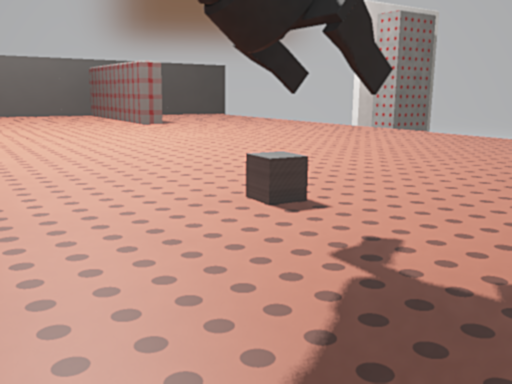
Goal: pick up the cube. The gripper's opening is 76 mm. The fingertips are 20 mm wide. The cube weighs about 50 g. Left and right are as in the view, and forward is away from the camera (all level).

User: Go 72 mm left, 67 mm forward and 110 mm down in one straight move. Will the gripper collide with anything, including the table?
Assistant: Yes.
